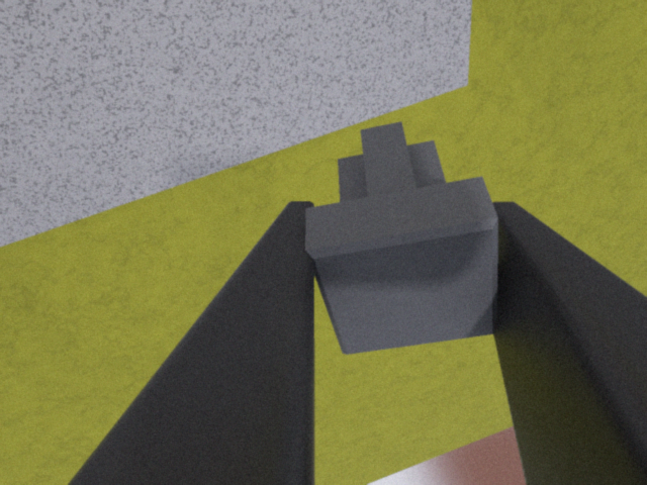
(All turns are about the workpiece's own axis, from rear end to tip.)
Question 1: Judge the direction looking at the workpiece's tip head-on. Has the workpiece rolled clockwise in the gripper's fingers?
Yes
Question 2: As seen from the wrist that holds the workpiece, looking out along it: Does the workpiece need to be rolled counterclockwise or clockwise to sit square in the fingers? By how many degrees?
14° clockwise
